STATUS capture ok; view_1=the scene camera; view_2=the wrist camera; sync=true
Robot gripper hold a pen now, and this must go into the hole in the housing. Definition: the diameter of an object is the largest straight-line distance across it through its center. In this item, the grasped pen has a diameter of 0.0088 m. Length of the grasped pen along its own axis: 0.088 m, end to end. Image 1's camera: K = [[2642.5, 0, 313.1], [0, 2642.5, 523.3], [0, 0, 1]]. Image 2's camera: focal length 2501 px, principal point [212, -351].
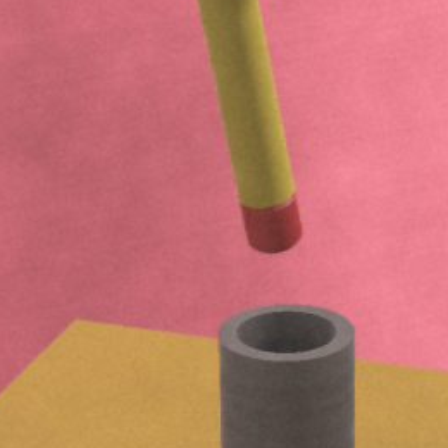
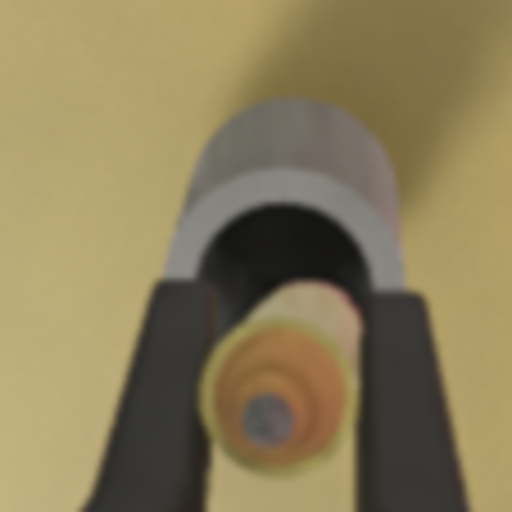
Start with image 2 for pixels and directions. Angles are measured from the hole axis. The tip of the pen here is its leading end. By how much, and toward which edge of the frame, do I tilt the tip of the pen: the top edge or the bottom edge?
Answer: 12.2° toward the top edge

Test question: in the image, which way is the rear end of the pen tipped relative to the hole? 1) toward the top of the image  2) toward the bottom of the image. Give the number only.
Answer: 1

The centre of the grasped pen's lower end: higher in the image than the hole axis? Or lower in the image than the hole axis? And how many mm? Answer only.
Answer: 0 mm

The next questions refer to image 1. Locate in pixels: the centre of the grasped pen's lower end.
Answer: [276, 241]

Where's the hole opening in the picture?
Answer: [286, 331]

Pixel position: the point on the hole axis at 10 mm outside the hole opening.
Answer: [285, 273]

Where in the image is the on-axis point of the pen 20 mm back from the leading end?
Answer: [253, 129]

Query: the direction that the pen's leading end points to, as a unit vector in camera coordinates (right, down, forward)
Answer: [0.16, 0.79, 0.60]

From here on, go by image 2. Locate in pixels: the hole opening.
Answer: [283, 289]

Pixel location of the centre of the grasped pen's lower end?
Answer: [309, 336]

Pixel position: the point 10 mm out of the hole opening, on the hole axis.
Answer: [280, 319]

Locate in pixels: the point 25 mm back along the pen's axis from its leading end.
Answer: [300, 353]

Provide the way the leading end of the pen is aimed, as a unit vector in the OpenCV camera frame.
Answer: [0.06, 0.22, 0.97]

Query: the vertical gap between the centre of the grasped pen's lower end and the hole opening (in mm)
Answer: 14

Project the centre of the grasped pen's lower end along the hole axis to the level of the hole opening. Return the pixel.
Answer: [311, 292]

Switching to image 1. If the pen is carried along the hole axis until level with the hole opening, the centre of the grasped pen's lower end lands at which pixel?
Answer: [277, 326]

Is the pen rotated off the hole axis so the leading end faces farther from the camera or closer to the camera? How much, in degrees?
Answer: 8.2 degrees farther

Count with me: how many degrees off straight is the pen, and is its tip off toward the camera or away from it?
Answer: 8.2 degrees, away from the camera.
